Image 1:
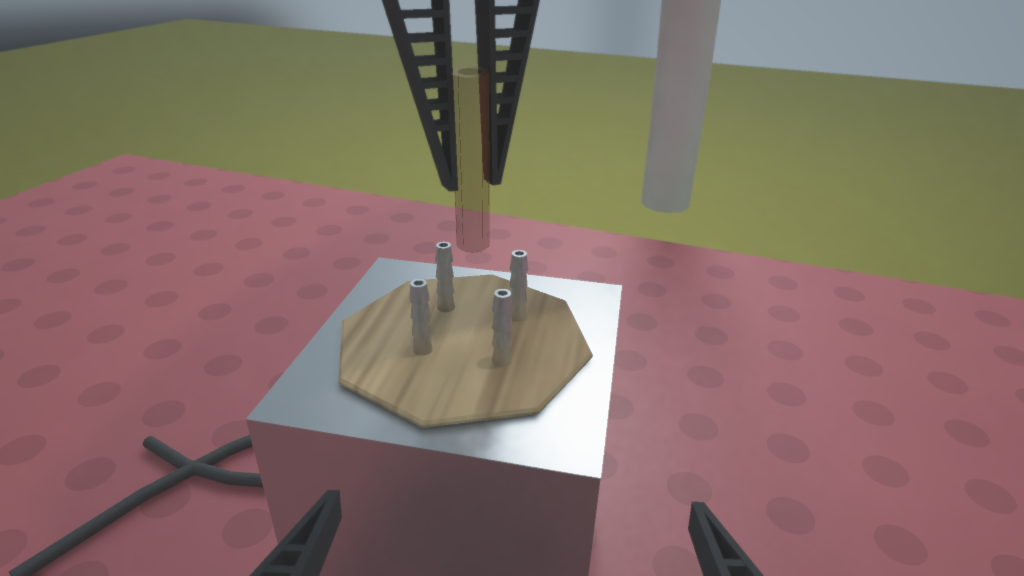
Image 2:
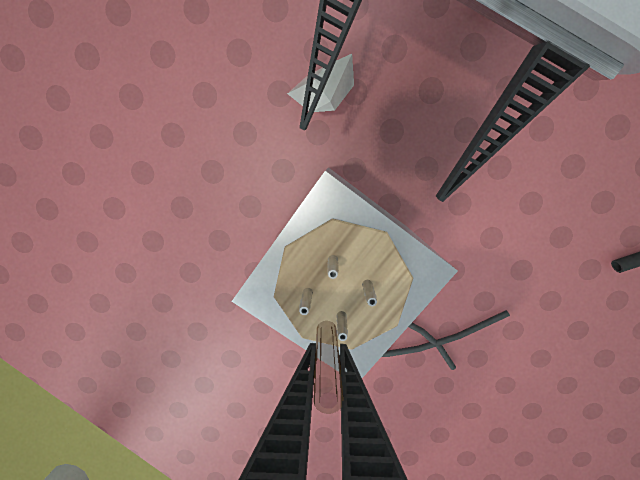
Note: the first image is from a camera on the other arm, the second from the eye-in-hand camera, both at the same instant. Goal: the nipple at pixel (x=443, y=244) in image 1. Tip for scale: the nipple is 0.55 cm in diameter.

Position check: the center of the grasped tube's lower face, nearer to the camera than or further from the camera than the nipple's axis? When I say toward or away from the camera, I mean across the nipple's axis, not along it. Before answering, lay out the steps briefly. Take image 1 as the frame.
Image 1: leading end at [473, 244], nipple at [443, 244]
Image 2: leading end at [326, 329], nipple at [342, 337]
Let g be the gap along the axis, d the offset away from image 1's camera, and s the offset to the right in image 1
s ≈ 8.6 mm
In image 1 it looks -0.2 mm out along the axis: 0.89 g + 0.45 d - 0.01 s = -0.2
In image 2 it looks -3.6 mm out along the axis: 0.51 g + 0.79 d - 0.34 s = -3.6
Solving: g = 0.5 mm, d = -1.1 mm
So: nearer
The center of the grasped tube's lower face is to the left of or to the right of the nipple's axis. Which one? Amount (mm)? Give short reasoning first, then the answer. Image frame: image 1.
Leading end at [473, 244], nipple at [443, 244]
Gap along the axis ≈ 0.5 mm
Pushed straight on, it lands at [473, 246]
Its miss has a component of 29.6 px to the right
Scale that way ≈ 3.44 px/mm
Offset = 29.6 / 3.44 = 8.6 mm
So: right, 8.6 mm
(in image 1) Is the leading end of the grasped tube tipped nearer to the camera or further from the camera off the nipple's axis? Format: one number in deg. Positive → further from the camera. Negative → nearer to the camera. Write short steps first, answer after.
Leading end at [473, 244]
30 mm back along its center line: [471, 147]
If it were straight, that would be at [471, 144]
The difference has a component of 2.9 px nearer to the camera
At about 1.21 px/mm, that's 2.9 / 1.21 = 2.4 mm
Its back end leans asin(2.4 / 30) = 5° that way, so its leading end points further from the camera
So: 5
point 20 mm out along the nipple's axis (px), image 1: [440, 180]
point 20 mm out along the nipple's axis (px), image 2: [344, 363]
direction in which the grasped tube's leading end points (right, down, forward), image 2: [-0.01, -0.17, 0.99]
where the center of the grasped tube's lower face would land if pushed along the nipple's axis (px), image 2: [326, 329]
